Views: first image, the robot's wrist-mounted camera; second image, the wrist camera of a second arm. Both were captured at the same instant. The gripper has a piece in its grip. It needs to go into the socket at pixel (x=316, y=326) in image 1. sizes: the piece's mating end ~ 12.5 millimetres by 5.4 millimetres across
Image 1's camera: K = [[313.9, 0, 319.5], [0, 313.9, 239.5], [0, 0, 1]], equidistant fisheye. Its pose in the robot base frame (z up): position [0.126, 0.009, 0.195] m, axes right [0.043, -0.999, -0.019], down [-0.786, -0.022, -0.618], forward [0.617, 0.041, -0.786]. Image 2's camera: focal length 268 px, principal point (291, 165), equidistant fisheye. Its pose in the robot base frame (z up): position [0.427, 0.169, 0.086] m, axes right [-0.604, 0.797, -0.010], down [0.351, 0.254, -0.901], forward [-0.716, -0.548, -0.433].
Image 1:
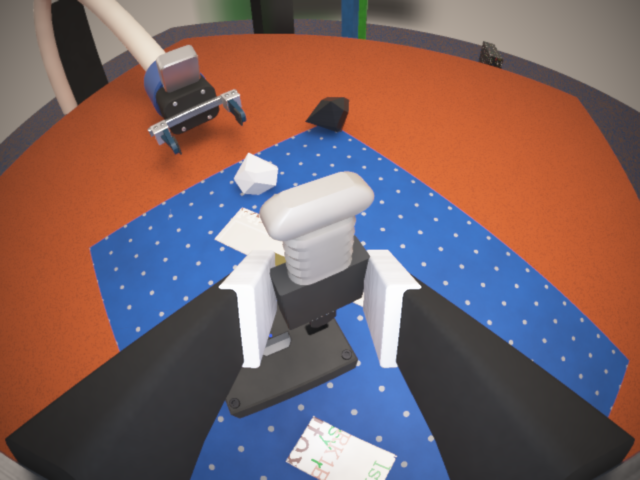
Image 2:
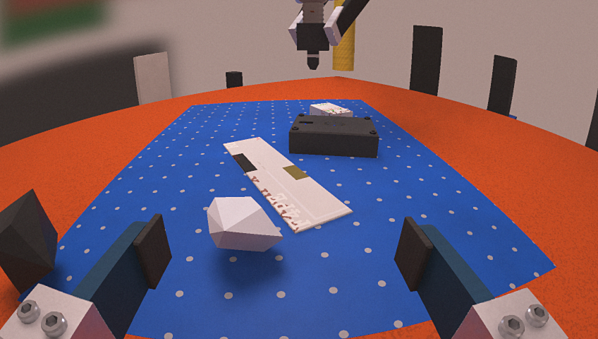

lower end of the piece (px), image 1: (321, 322)
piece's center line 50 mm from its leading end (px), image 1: (319, 263)
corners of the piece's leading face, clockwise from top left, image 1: (314, 323), (326, 317), (329, 322), (317, 327)
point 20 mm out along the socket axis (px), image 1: (315, 313)
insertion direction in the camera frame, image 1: [0.02, 0.62, 0.79]
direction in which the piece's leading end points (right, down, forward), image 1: [0.02, 0.62, 0.79]
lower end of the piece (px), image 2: (313, 69)
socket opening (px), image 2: (306, 122)
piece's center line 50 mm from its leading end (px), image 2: (313, 23)
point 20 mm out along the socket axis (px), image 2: (306, 103)
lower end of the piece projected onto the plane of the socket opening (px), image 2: (312, 117)
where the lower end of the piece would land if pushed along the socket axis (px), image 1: (323, 355)

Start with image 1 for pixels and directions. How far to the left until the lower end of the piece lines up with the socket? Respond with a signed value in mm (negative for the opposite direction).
3.0

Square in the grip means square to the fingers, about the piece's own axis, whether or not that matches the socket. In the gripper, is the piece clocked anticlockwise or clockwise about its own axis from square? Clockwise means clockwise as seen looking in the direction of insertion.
anticlockwise

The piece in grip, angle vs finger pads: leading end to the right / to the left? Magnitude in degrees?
right, 1 degree

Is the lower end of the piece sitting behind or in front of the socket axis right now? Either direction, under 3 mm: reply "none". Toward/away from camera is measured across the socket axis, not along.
in front

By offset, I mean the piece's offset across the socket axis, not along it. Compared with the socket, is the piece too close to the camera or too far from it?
Too close

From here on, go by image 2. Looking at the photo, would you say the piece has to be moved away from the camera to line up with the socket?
No

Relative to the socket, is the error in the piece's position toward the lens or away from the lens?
Away from the lens
